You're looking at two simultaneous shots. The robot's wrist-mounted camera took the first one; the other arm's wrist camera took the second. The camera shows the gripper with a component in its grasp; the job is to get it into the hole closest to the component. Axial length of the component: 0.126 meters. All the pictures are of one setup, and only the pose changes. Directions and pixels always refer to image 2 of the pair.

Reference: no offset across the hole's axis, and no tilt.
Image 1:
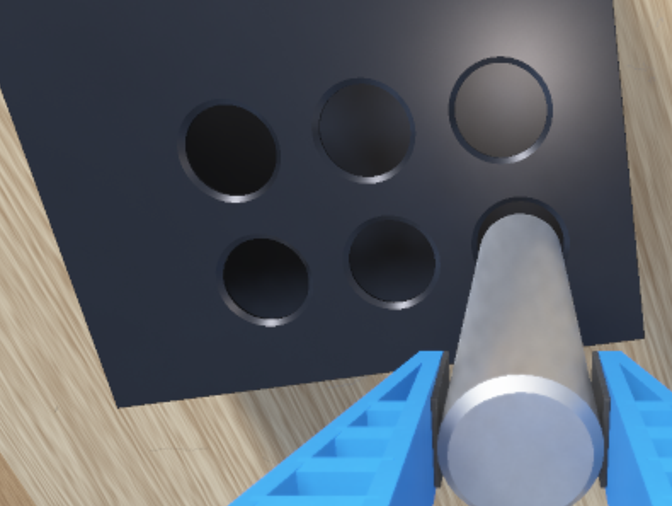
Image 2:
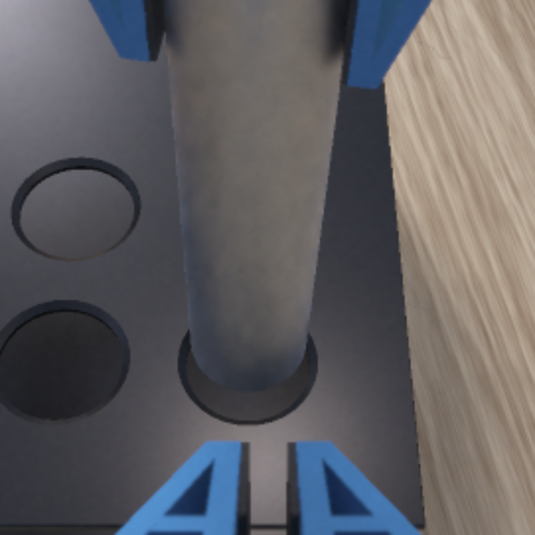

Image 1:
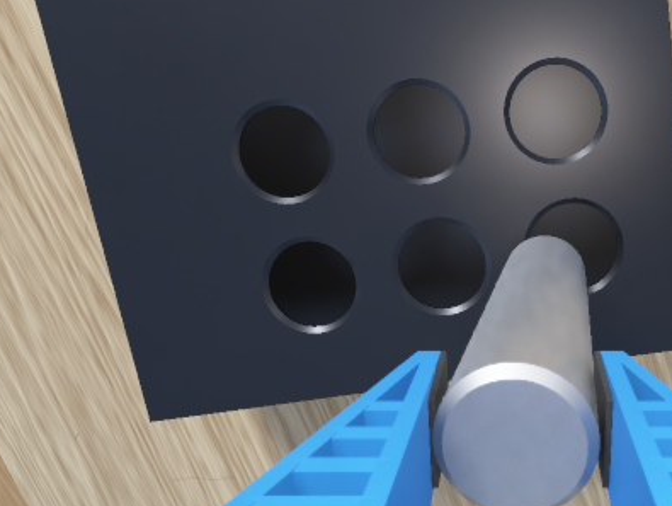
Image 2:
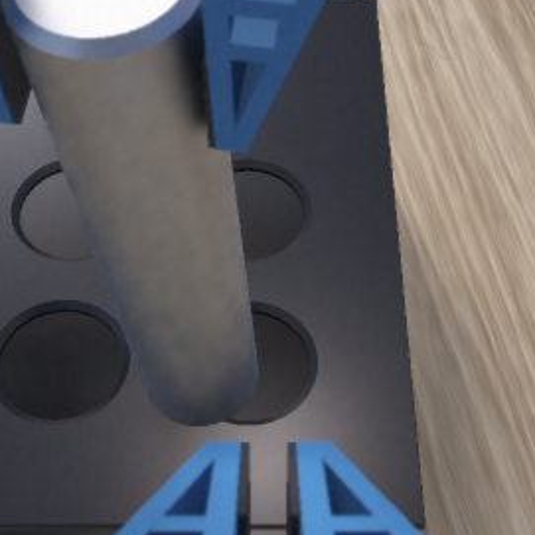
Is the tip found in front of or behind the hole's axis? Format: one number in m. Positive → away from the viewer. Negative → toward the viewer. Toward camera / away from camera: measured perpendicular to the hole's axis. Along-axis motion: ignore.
-0.007
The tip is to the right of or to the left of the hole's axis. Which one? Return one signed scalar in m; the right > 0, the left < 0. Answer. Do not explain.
-0.012
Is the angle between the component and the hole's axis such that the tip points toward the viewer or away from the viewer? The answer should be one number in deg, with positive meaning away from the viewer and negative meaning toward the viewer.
0.5
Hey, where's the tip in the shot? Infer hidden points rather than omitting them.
(201, 376)

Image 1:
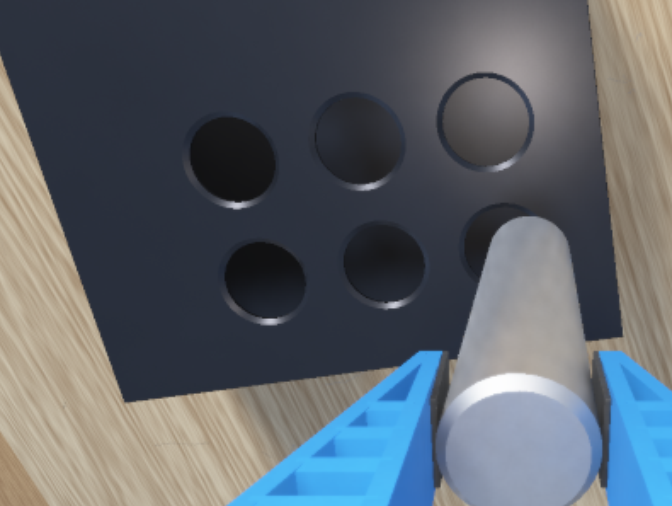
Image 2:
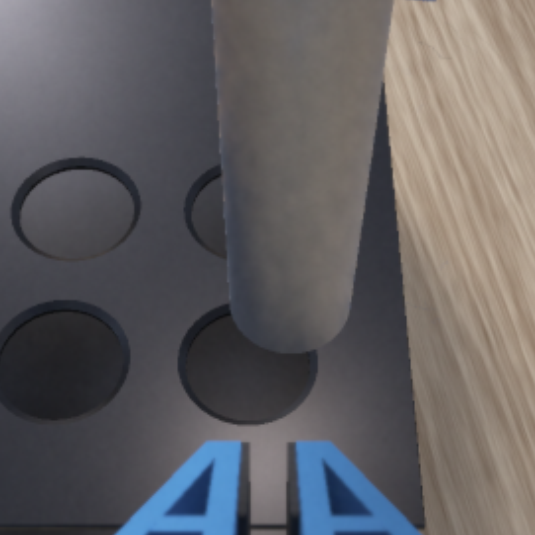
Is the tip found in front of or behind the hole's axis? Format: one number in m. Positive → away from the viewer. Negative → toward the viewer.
0.003
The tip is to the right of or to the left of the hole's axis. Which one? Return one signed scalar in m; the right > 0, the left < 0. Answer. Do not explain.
0.009
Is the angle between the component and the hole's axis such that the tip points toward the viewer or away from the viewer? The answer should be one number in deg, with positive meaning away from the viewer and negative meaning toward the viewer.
-0.3
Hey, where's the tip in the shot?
(289, 305)

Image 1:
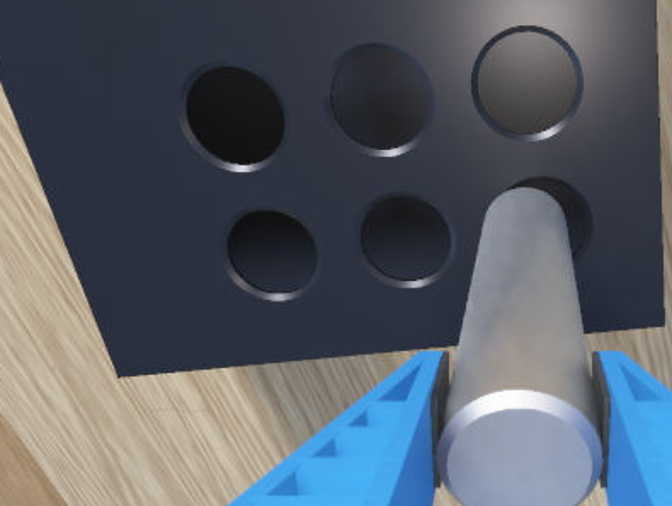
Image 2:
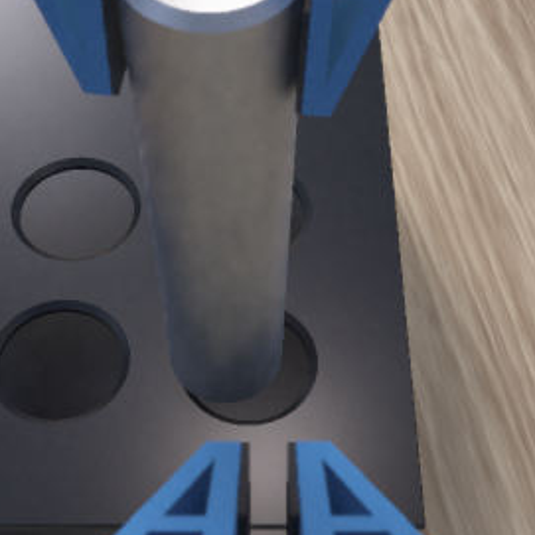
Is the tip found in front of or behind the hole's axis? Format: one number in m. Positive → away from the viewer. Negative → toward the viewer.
0.001
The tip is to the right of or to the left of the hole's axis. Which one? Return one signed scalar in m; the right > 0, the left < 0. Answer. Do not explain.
-0.006
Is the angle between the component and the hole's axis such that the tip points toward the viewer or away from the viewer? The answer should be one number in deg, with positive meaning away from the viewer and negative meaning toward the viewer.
0.2
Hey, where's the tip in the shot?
(226, 356)

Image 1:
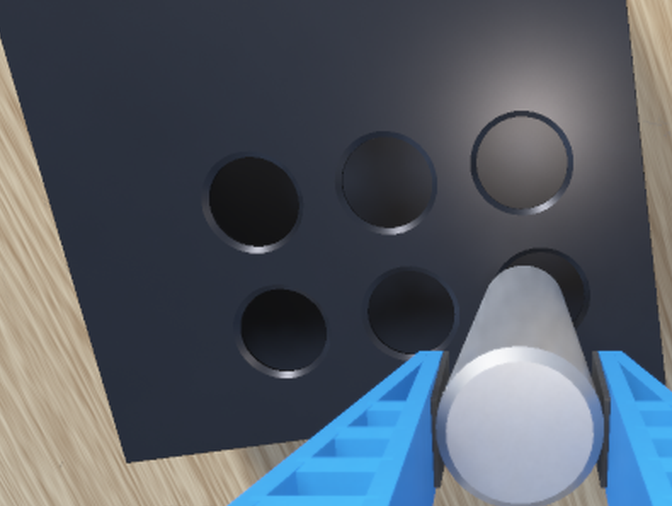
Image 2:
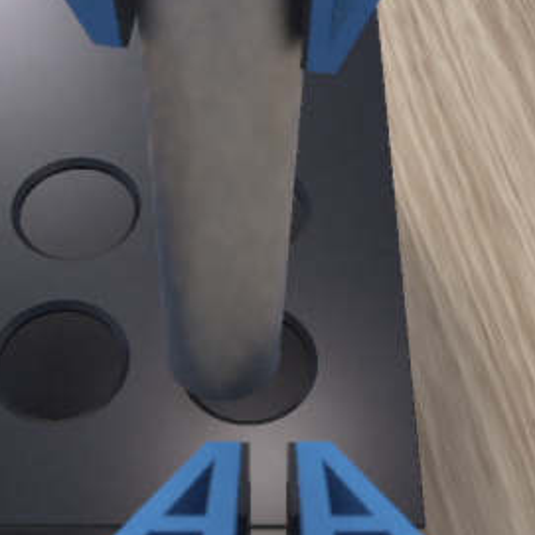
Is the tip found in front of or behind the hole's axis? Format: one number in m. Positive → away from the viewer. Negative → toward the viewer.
-0.001
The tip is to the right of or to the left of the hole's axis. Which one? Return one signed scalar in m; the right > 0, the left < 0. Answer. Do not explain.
-0.006
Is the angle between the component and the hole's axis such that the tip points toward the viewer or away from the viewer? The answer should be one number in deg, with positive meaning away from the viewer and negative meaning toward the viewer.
-5.7
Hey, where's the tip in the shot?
(223, 356)
